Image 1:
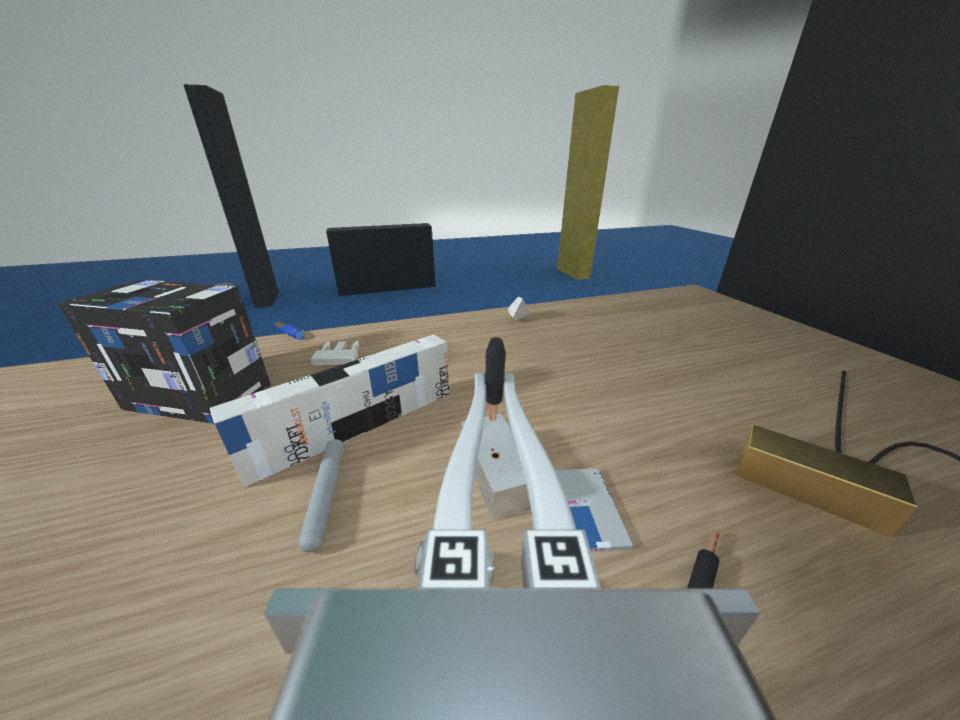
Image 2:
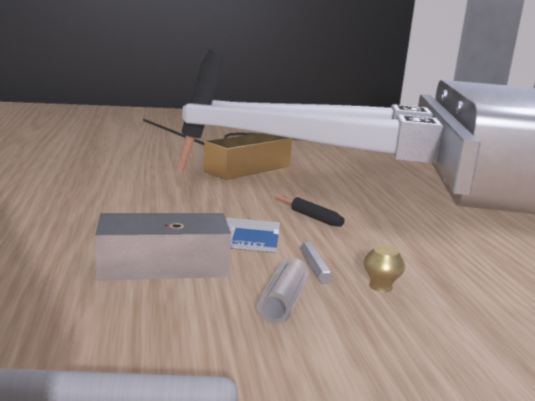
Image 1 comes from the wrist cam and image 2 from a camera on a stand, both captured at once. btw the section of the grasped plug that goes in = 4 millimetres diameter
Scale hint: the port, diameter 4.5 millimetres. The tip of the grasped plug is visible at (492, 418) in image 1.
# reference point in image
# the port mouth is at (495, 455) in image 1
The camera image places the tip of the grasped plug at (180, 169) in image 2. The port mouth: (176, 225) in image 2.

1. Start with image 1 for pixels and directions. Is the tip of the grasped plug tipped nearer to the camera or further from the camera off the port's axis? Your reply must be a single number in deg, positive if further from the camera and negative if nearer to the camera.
15
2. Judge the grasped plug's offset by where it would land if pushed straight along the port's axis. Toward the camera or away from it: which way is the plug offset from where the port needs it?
Toward
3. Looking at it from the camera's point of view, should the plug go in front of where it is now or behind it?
behind
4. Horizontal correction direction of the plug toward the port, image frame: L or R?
R
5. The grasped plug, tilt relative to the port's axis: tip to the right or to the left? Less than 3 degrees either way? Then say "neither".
neither
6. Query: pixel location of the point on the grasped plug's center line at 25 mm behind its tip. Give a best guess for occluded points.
(494, 389)
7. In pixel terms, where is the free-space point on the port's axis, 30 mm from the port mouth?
(496, 415)
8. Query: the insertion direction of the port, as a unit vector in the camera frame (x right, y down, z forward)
[0.00, 0.87, 0.49]
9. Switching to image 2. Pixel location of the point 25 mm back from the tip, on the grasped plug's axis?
(195, 119)
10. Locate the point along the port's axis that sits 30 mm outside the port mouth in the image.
(178, 166)
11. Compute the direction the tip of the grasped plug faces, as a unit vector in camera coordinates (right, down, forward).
[-0.33, 0.89, 0.33]
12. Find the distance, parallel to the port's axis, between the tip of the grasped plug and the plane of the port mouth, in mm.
29.2 mm
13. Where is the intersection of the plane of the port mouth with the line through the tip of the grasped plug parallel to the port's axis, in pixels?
(178, 228)
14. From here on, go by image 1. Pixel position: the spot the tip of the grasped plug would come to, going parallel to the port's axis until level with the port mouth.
(491, 457)
